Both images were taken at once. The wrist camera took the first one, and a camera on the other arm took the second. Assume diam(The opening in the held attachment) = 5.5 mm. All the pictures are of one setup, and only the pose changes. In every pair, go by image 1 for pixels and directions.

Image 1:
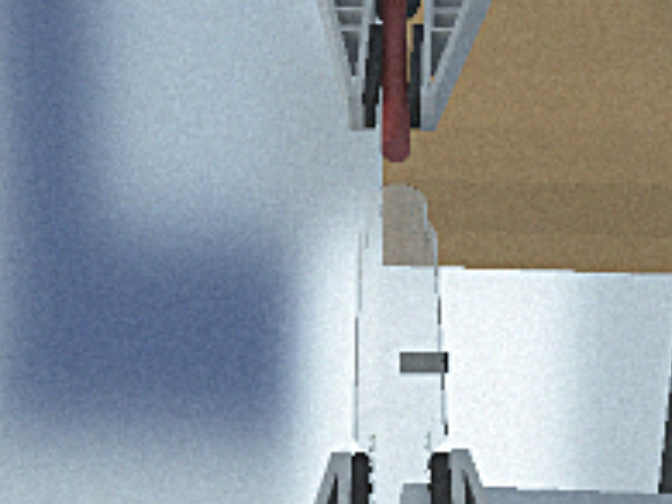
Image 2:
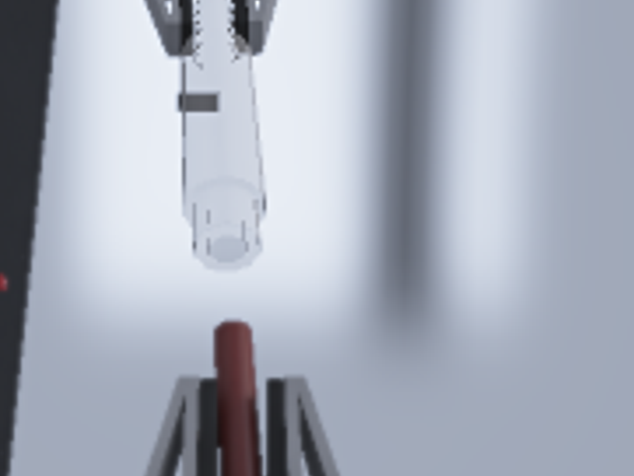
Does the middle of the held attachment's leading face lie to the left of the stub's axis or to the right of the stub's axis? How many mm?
0 mm
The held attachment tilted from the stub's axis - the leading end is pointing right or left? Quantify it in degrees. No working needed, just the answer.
0°

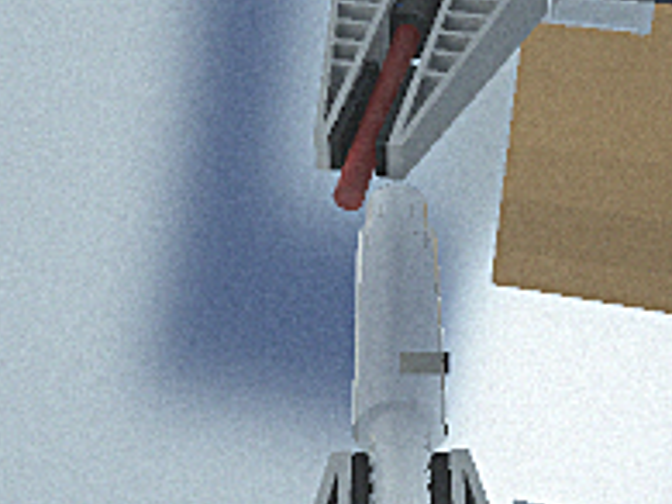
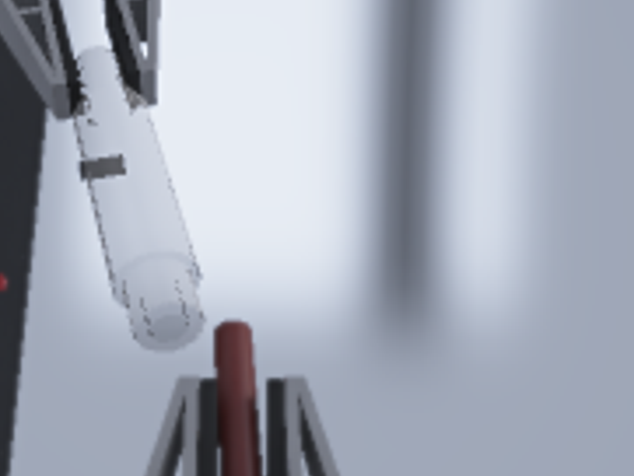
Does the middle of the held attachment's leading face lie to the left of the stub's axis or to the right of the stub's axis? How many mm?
8 mm right
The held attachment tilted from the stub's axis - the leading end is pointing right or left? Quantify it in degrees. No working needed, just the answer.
11° left

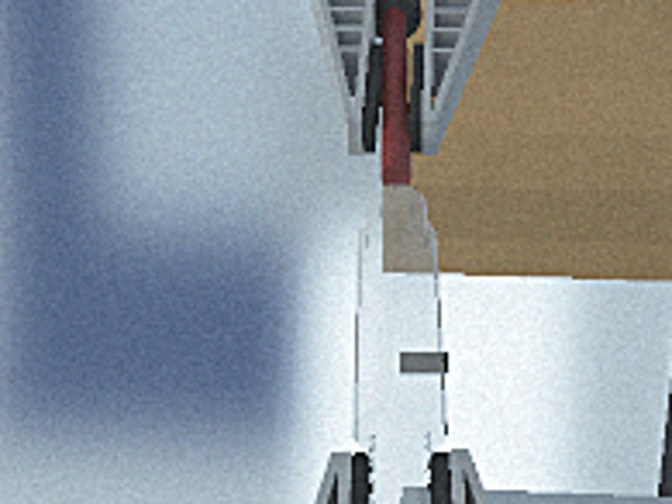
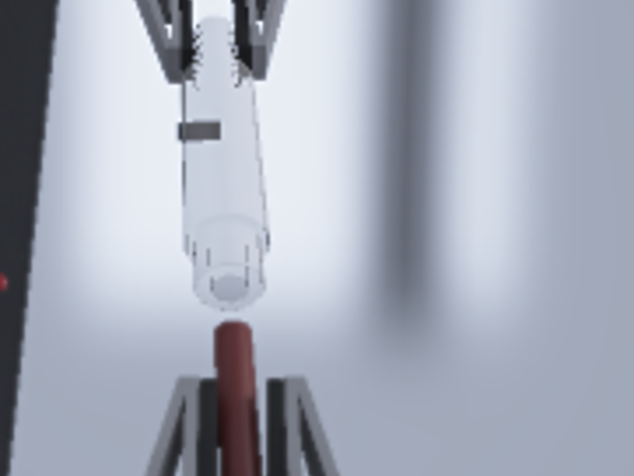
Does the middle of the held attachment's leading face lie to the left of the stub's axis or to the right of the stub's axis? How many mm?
0 mm
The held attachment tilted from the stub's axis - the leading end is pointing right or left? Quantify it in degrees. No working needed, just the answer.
0°

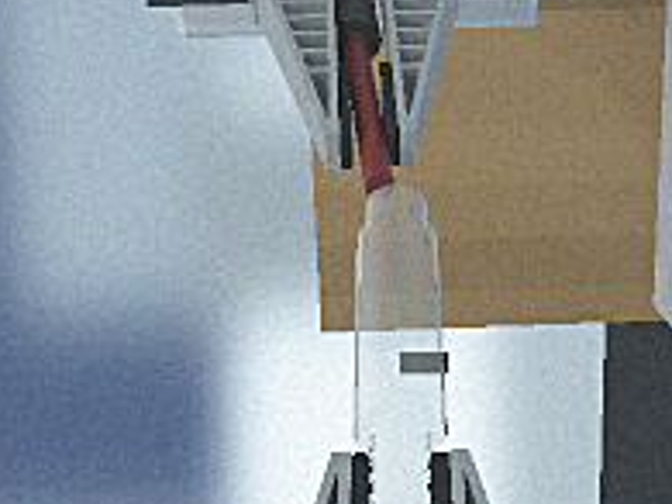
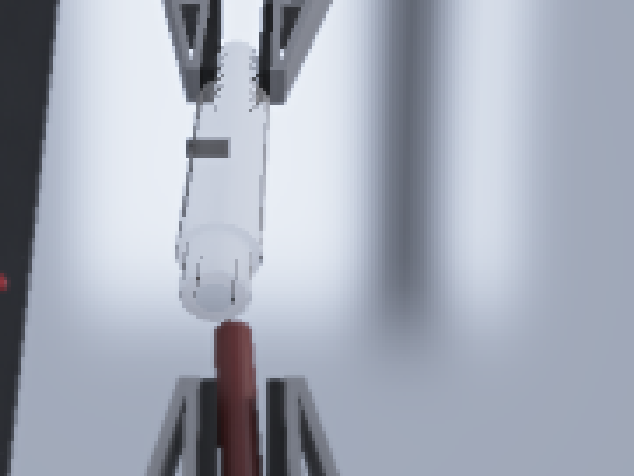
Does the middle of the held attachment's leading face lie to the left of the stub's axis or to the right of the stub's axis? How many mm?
2 mm right
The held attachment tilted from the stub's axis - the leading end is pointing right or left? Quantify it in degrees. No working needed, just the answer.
6° right

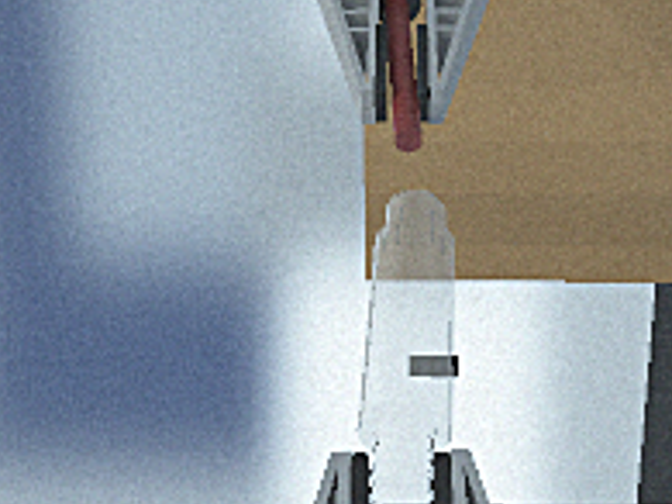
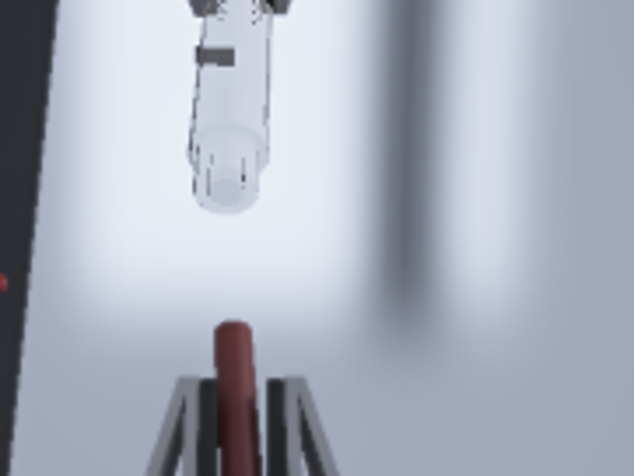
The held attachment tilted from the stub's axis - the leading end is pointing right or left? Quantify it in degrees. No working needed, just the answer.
5° right
